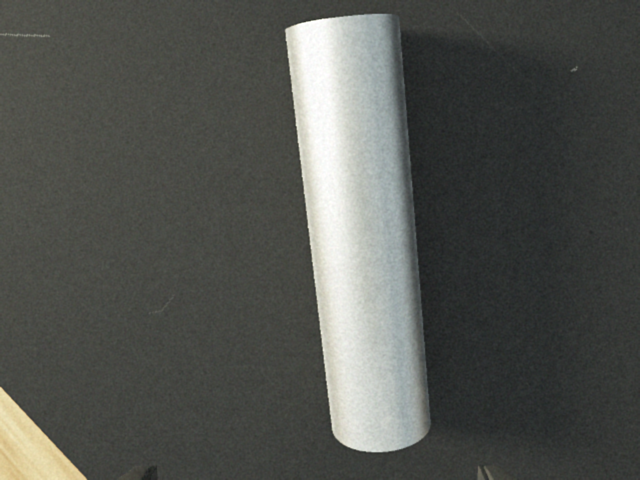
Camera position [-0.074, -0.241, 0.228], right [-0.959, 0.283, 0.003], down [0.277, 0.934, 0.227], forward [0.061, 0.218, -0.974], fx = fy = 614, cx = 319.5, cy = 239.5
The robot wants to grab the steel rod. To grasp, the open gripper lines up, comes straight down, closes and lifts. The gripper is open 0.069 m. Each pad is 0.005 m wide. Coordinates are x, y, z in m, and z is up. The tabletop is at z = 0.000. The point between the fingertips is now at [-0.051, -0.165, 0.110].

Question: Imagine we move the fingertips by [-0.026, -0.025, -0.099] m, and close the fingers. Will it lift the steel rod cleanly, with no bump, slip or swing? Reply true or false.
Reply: true

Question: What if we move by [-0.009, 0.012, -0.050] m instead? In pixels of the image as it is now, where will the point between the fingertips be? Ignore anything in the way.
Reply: [358, 402]

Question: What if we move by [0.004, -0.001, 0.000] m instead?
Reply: [298, 476]

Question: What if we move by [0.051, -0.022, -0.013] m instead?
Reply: [81, 418]
